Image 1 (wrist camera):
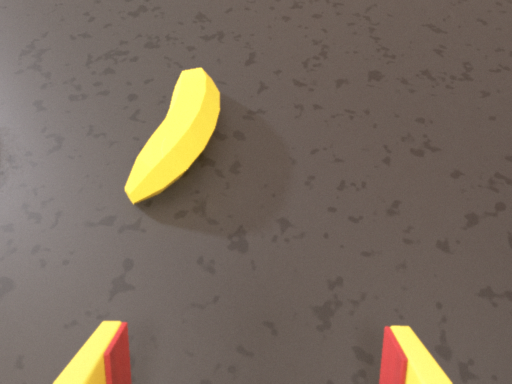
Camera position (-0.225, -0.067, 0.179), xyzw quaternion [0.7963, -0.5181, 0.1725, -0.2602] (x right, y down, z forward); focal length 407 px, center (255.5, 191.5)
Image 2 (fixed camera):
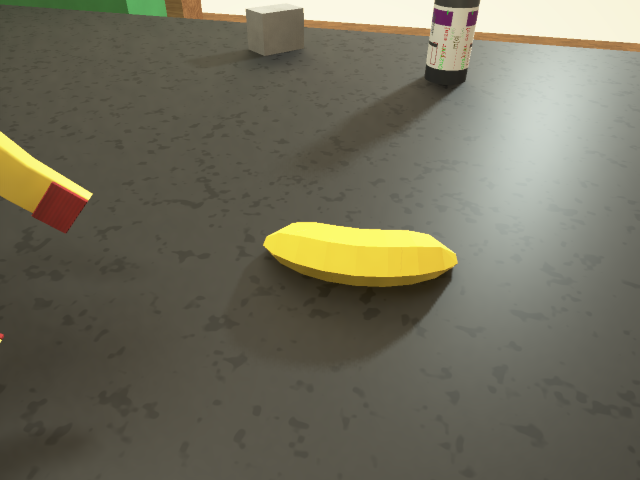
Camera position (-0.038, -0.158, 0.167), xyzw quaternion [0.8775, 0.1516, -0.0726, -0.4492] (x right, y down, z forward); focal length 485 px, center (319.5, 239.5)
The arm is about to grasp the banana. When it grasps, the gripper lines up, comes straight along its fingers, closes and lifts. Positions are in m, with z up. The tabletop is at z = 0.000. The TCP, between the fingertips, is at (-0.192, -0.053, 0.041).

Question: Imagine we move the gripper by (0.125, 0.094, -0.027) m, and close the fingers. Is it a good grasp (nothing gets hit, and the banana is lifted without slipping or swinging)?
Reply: Yes
